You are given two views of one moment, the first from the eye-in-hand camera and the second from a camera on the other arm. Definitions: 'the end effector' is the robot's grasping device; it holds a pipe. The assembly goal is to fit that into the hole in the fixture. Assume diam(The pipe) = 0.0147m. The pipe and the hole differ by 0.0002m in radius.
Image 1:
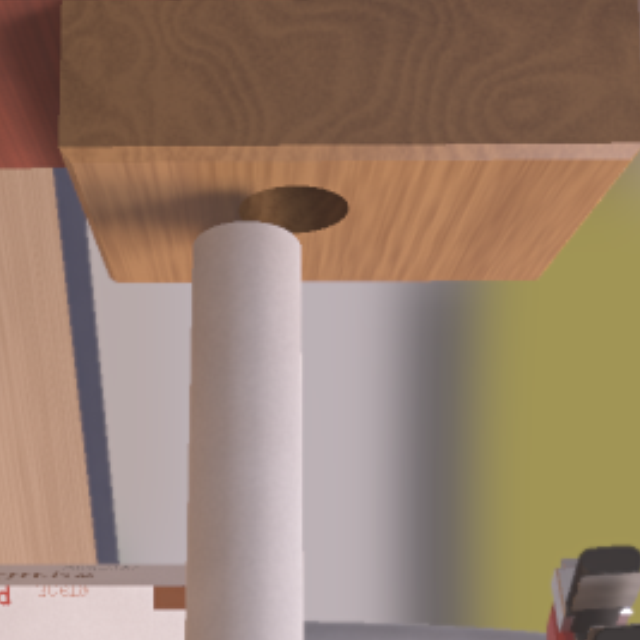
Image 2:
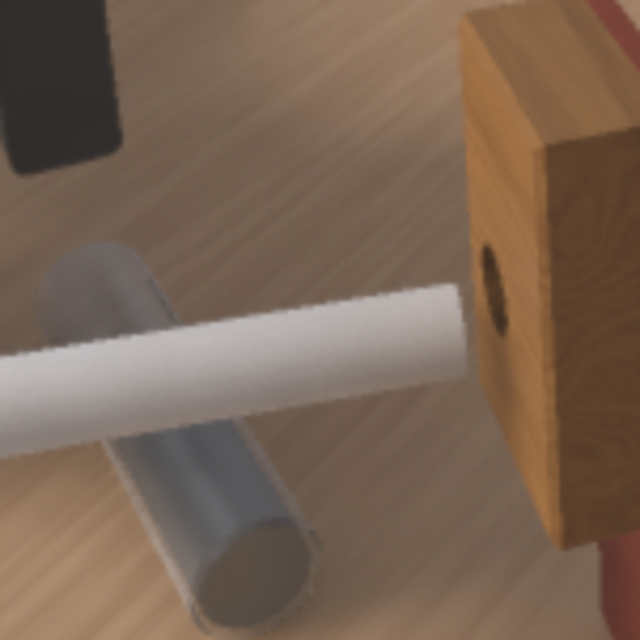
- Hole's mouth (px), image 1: (293, 210)
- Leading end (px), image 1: (246, 249)
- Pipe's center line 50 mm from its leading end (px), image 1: (244, 616)
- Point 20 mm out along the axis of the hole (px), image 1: (294, 353)
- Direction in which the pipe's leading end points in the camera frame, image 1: [0.01, -0.97, 0.22]
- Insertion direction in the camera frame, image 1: [0.00, -0.99, 0.11]
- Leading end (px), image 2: (460, 329)
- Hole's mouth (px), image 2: (494, 290)
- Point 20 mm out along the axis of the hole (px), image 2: (370, 318)
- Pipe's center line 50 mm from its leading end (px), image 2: (137, 384)
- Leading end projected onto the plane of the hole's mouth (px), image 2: (495, 321)
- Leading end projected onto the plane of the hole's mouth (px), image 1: (246, 209)
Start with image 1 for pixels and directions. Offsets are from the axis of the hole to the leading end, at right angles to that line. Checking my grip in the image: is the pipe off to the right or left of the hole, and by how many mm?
Left, 6 mm
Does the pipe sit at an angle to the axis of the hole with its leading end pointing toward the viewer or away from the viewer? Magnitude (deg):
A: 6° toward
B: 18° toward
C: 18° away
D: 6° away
D
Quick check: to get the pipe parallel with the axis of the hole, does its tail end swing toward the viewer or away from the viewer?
Away
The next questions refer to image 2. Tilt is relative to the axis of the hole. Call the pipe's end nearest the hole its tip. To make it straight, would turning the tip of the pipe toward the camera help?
No
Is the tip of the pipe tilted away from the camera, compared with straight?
No
